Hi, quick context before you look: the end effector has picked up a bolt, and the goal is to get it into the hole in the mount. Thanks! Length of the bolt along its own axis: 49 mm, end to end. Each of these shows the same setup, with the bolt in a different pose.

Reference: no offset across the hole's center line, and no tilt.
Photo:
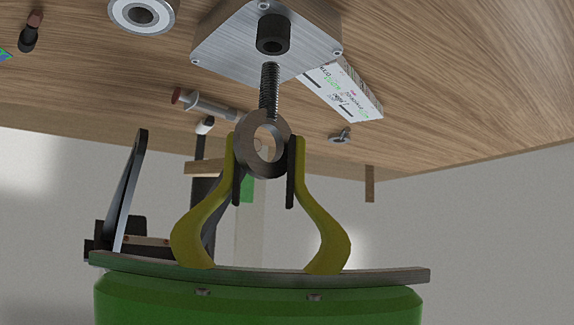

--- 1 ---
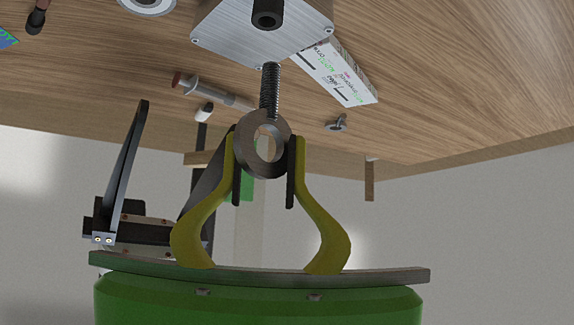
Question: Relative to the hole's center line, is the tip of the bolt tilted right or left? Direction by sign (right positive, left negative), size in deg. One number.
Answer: 0
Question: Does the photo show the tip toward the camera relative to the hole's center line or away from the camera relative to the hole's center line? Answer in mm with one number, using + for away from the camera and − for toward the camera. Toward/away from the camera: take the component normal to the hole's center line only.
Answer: -2.5
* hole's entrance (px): [266, 21]
